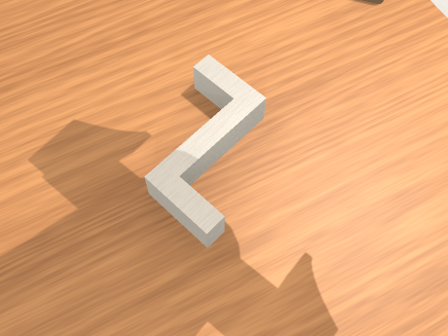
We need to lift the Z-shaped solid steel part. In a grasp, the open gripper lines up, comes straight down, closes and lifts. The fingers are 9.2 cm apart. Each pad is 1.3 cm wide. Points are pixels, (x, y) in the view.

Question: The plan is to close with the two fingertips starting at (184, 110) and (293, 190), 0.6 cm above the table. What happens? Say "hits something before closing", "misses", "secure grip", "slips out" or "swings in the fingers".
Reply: secure grip
